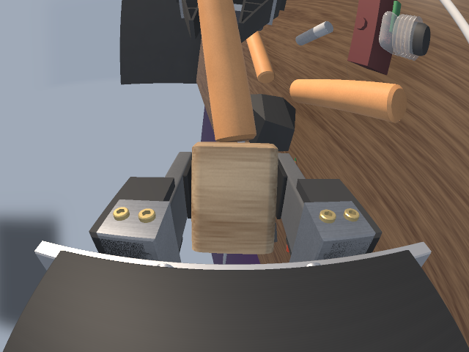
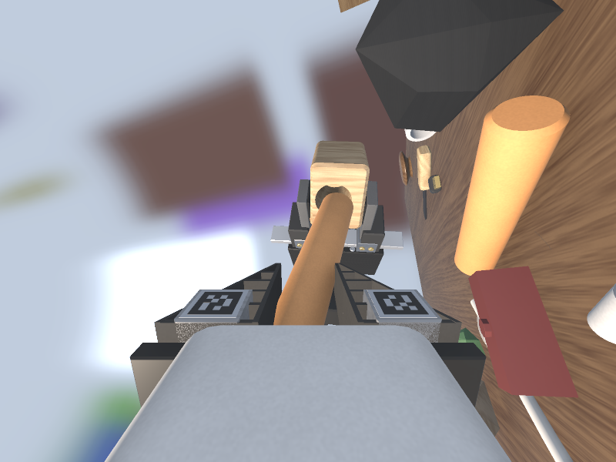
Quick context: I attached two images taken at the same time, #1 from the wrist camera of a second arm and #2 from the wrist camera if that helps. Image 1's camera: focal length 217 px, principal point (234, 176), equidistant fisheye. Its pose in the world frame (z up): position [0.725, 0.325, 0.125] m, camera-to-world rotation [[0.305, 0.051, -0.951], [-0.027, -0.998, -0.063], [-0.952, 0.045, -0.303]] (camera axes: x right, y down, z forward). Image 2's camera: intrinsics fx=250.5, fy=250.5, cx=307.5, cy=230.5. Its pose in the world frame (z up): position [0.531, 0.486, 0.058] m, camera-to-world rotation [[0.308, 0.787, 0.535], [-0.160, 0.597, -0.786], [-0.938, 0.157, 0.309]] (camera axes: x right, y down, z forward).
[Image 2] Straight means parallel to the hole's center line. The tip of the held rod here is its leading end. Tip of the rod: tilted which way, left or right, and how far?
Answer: 10° to the right

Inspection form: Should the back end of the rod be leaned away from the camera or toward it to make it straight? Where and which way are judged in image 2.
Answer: The back end should be leaned 3° toward the camera.

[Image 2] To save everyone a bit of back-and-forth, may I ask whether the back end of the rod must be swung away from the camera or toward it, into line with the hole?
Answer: Toward

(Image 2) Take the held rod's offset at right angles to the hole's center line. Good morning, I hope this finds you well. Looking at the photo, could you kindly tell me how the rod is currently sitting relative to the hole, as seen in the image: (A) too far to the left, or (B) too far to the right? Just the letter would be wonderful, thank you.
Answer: B

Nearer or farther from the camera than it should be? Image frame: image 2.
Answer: farther

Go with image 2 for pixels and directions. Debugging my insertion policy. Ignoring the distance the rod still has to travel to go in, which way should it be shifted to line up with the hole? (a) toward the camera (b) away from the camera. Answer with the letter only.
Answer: a
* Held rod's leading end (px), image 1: (236, 141)
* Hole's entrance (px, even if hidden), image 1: (230, 146)
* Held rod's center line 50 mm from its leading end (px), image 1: (223, 55)
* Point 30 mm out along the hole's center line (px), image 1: (231, 93)
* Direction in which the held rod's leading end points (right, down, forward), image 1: [0.14, 0.99, 0.09]
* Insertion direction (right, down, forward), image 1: [-0.02, 1.00, 0.05]
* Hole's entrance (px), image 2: (333, 200)
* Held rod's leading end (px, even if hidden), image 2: (337, 205)
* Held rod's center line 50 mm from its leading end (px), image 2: (321, 254)
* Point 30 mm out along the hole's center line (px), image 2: (332, 225)
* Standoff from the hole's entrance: 2.9 mm
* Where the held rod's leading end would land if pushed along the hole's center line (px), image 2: (338, 203)
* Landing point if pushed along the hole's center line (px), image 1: (236, 146)

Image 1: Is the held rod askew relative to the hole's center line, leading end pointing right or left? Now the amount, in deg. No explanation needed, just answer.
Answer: Right, 10°

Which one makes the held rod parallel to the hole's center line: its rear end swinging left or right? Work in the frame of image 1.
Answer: Right
